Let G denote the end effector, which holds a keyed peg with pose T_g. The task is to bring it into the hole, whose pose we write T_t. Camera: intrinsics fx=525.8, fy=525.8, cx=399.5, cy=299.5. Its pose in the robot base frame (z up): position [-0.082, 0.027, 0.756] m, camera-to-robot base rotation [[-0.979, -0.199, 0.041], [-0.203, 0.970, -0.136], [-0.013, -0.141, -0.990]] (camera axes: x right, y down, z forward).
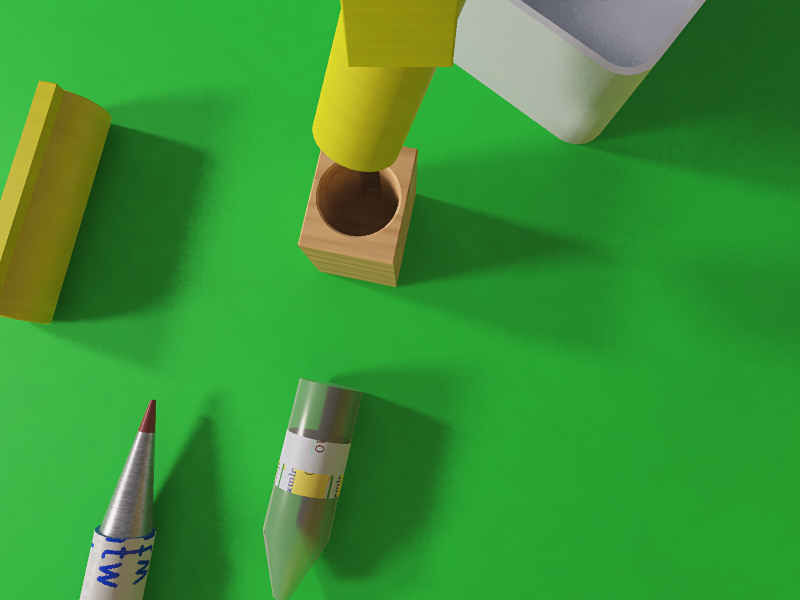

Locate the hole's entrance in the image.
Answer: [358, 196]
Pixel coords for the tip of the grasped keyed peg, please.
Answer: [356, 139]
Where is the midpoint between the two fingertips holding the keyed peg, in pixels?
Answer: [399, 4]
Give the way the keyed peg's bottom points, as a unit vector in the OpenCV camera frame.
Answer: [-0.32, 0.51, 0.80]
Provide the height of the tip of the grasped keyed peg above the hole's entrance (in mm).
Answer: 19.9 mm
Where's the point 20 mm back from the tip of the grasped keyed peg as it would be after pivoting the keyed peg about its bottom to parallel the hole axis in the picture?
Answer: [348, 102]
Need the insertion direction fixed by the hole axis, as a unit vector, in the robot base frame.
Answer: [0.00, 0.00, -1.00]
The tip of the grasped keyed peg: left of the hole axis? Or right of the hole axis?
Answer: Right
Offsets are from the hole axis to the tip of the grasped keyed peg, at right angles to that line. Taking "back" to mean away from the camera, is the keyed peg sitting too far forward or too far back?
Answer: too far back
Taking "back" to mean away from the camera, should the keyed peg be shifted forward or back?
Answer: forward
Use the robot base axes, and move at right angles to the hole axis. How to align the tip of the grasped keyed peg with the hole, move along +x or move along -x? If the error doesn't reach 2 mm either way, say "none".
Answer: none
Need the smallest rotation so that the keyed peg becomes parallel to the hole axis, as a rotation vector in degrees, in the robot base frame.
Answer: [-27, 15, 0]
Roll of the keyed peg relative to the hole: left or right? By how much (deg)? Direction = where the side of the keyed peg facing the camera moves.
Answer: Right, 8°
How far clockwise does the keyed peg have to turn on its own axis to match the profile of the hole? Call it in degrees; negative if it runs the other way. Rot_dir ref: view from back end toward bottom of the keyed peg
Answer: 8
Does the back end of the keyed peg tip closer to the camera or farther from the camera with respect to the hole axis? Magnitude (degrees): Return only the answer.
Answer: Farther, 19°
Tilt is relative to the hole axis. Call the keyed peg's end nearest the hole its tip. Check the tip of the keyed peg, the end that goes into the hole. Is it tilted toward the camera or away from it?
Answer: Toward the camera
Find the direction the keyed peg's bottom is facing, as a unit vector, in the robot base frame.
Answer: [0.25, 0.45, -0.86]
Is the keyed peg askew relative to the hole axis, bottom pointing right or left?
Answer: Left
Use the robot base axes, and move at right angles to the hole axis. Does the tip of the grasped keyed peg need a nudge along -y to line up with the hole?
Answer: No
